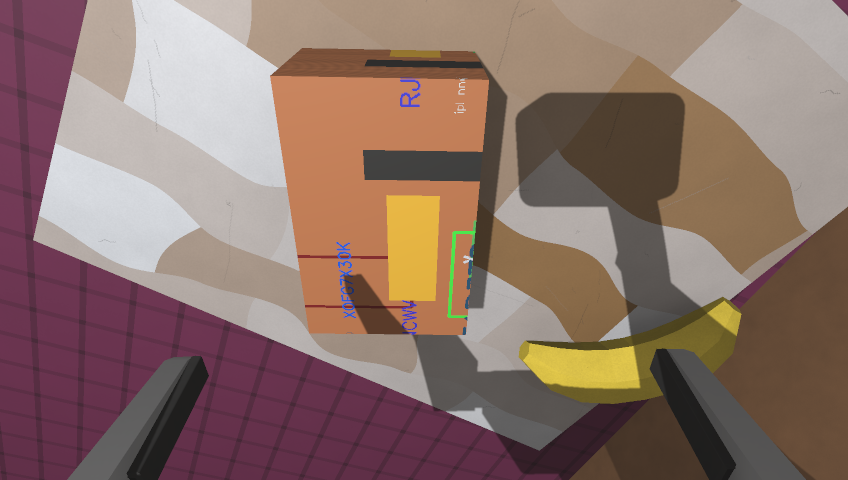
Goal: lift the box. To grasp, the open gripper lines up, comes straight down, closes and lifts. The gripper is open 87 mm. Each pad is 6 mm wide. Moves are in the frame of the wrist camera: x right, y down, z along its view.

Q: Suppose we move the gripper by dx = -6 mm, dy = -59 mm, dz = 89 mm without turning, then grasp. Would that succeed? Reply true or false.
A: true
